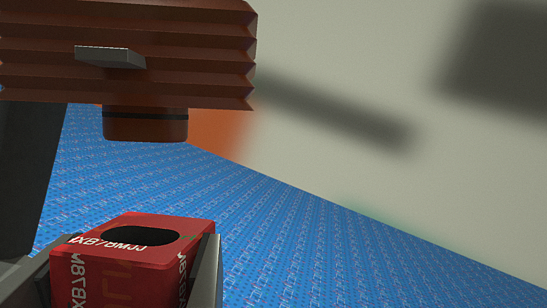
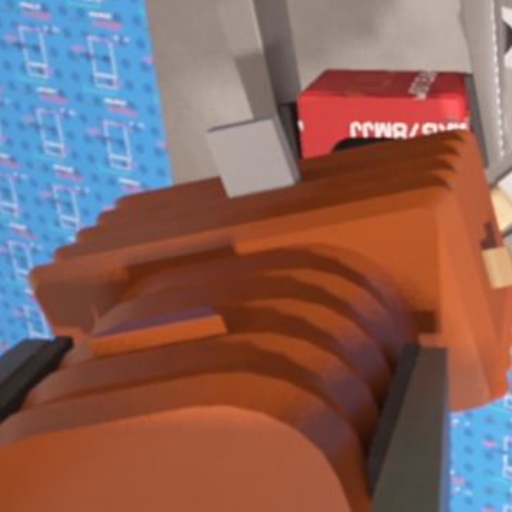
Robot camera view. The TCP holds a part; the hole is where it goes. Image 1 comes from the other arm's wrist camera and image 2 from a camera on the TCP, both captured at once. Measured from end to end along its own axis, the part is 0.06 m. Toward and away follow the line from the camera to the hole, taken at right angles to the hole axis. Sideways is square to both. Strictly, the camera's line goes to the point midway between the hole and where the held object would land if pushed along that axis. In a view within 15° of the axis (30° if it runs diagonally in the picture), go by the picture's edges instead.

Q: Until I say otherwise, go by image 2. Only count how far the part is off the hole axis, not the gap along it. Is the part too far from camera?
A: Yes
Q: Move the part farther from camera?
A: No
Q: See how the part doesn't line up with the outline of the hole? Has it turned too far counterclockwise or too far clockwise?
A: counterclockwise
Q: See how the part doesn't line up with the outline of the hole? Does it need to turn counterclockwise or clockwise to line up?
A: clockwise
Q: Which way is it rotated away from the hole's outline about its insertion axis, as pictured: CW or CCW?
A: CCW
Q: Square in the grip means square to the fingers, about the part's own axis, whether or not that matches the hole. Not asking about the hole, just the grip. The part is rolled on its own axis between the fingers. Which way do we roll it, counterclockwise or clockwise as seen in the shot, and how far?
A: Clockwise, 13°
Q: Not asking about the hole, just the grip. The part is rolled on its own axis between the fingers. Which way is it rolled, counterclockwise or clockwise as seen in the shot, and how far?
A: Counterclockwise, 13°
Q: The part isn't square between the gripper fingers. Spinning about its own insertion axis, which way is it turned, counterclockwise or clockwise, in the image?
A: counterclockwise
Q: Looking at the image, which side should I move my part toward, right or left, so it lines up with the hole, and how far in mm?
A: Right, 1.6 mm
